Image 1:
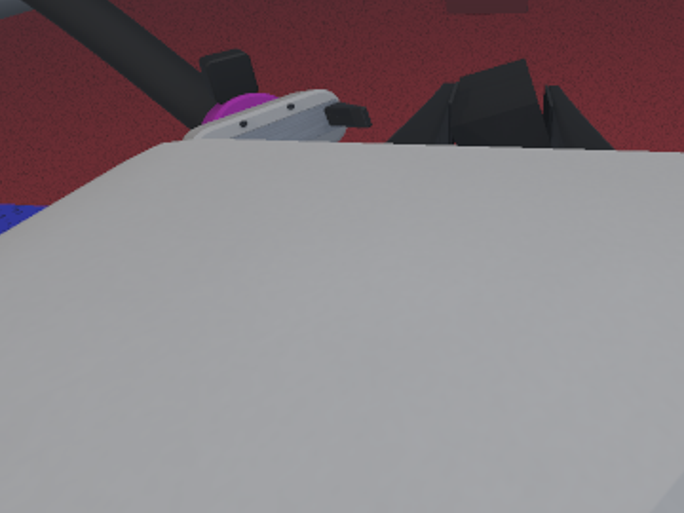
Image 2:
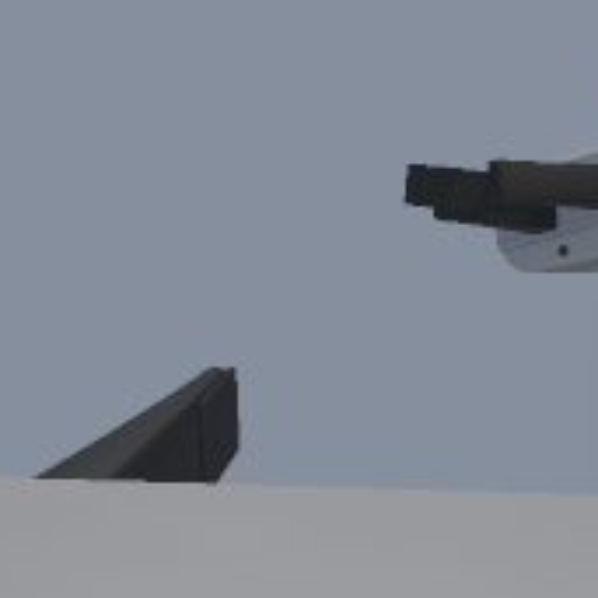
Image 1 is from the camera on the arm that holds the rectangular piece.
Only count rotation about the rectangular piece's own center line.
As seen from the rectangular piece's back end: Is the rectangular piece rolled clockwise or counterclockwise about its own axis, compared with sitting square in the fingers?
Counterclockwise
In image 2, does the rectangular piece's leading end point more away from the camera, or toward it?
Toward
